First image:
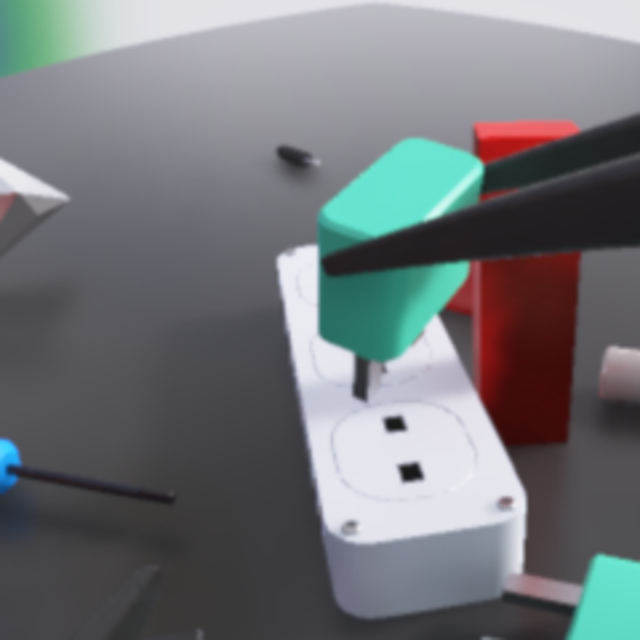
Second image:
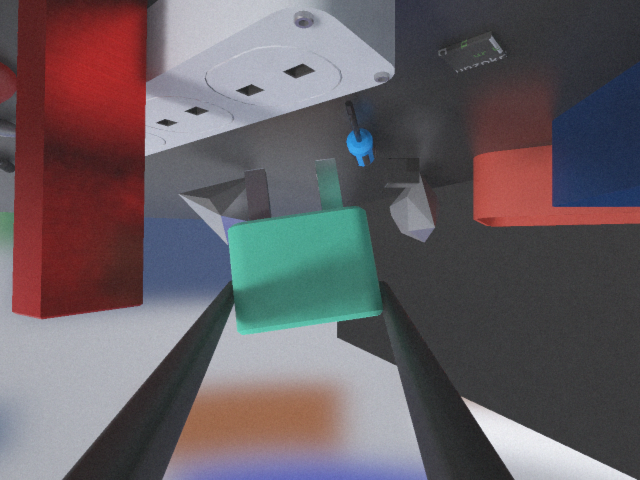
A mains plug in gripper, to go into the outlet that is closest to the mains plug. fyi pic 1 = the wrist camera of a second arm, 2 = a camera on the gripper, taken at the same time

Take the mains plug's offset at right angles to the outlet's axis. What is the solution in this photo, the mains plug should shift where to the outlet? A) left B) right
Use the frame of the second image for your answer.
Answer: A
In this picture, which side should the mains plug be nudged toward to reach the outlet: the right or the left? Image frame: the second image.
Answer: It should be nudged toward the left.
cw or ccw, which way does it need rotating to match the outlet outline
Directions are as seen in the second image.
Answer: ccw
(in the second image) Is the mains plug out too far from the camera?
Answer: No
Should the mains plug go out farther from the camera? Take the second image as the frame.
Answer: Yes
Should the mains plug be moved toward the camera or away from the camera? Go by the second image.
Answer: away from the camera
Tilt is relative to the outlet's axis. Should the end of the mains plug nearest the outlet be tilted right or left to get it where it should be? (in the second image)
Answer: right
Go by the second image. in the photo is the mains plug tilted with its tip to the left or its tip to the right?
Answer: left
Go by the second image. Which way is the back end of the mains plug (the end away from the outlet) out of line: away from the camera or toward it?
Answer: Toward it
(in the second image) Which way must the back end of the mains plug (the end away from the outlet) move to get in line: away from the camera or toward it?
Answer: Away from the camera
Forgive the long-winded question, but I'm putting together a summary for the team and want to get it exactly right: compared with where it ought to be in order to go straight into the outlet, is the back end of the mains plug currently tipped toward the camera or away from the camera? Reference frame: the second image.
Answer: Toward
